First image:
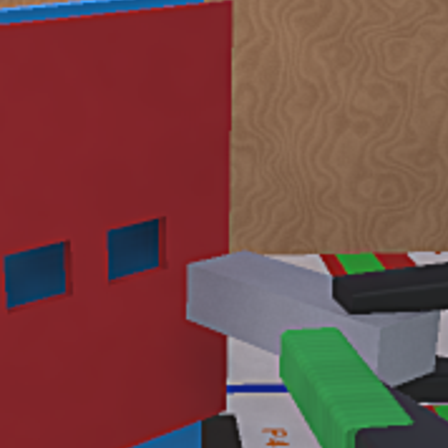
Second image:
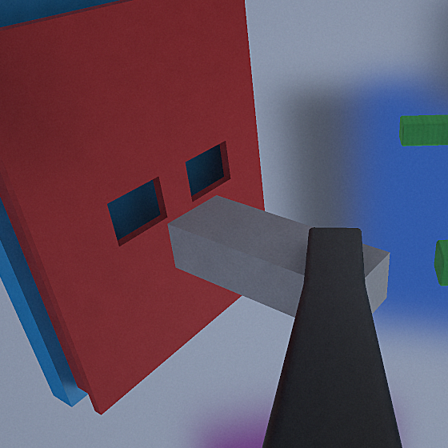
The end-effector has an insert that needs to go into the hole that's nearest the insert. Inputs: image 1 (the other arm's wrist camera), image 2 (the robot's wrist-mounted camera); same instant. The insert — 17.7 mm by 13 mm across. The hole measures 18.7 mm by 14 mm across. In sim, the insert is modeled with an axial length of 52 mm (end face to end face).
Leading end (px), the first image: [216, 284]
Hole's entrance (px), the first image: [137, 250]
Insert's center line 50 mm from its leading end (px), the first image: [399, 347]
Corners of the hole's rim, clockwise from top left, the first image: [107, 230], [166, 216], [166, 269], [108, 285]
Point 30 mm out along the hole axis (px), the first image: [222, 279]
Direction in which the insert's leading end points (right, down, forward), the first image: [-0.55, -0.26, 0.80]
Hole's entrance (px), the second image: [139, 211]
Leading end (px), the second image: [196, 230]
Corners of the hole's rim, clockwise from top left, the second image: [106, 203], [158, 176], [167, 217], [119, 246]
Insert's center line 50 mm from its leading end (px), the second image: [362, 292]
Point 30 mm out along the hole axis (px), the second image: [218, 240]
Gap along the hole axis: 25.2 mm
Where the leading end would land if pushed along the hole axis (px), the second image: [129, 205]
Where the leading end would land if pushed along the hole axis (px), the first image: [145, 260]

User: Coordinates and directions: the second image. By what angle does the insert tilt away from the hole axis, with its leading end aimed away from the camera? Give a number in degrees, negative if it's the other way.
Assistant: 0

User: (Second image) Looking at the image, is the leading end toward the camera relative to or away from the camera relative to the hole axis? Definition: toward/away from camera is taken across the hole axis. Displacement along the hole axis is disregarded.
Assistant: Toward

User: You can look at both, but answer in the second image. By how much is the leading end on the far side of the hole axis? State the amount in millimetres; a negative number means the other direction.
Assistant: -3.9
